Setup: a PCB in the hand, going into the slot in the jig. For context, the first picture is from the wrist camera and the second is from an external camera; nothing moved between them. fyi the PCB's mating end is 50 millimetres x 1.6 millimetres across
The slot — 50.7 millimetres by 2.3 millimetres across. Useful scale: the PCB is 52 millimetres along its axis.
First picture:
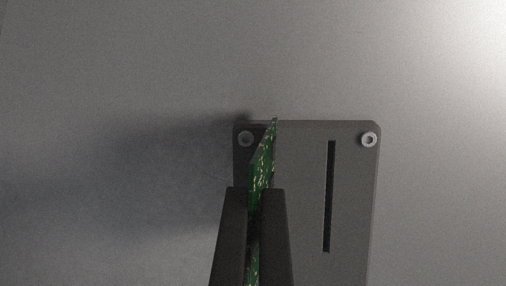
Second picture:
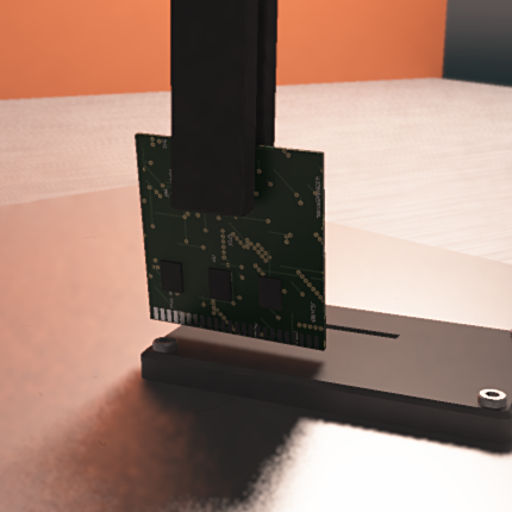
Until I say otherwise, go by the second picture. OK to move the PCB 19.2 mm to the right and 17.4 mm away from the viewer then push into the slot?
No. Tilt the PCB's rear end 3° to the right and 8° away from the viewer, pivoting on its leading end. Turn it 2° anticlockwise, as seen from its rear end. Then make that move, and push it straight in.

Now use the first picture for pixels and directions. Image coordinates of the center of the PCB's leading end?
(272,175)

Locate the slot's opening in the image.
(328,199)

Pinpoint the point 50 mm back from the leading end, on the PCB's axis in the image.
(250,238)

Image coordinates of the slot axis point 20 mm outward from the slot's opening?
(335,222)

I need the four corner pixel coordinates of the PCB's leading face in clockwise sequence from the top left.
(273,116), (277,117), (271,229), (267,228)

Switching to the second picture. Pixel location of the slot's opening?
(307,323)

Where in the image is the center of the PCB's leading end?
(235,333)

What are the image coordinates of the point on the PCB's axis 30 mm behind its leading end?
(230,226)

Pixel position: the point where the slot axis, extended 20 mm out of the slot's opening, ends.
(309,253)

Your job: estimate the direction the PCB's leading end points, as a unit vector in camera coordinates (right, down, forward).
[0.03, 0.92, 0.39]

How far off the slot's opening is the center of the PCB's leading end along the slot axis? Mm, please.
2.6 mm

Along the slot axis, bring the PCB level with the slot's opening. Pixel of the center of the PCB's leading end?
(235,343)

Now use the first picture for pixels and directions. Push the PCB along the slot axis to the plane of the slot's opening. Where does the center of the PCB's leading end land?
(272,172)

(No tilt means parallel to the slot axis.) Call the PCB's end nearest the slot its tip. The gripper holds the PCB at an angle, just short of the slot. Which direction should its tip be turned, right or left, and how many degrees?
Left, 9 degrees

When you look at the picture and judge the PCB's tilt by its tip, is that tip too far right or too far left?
The tip is too far right.
